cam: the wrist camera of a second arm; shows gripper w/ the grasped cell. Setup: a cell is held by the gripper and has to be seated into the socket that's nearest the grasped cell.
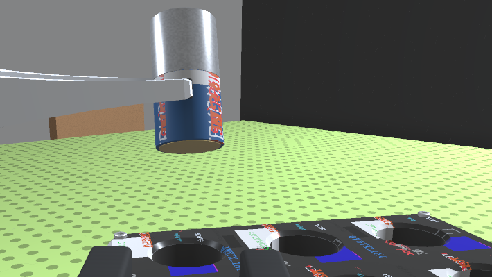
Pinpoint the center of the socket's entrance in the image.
(187, 251)

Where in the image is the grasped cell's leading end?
(189, 147)

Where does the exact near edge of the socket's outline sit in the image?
(187, 265)

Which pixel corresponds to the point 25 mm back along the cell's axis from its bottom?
(186, 84)

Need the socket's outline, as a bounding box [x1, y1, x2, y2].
[151, 239, 222, 265]

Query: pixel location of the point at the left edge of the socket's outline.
(151, 251)

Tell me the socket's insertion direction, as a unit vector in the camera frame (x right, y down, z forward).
[0.00, 0.97, 0.23]

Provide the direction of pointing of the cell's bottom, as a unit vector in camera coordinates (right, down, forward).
[0.06, 0.99, -0.14]

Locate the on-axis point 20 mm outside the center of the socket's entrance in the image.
(186, 200)

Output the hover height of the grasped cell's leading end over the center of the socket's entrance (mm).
39

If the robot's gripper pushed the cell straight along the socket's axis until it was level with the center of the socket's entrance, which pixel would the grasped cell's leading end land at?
(190, 244)

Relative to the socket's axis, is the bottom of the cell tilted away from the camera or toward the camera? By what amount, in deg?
21° toward

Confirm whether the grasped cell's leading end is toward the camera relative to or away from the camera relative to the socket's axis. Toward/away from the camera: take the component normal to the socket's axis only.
away

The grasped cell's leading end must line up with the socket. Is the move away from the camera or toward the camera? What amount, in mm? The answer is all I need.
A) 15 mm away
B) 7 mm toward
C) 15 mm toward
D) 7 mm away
B
